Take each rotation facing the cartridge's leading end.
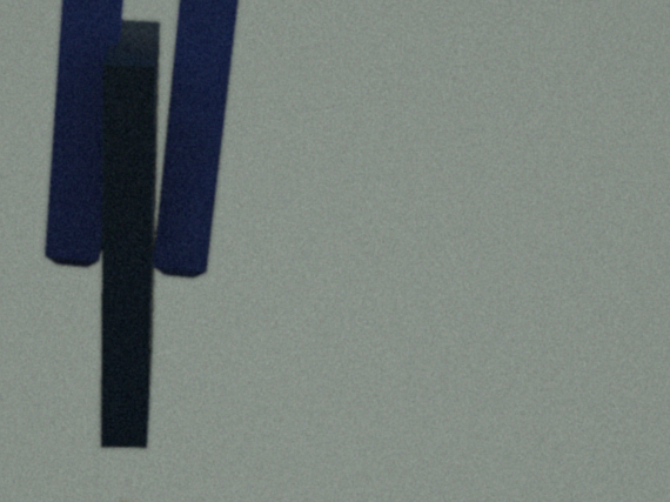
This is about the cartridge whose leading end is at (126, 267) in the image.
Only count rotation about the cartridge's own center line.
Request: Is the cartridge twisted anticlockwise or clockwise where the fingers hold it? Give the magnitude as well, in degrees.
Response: Anticlockwise, 4.2°
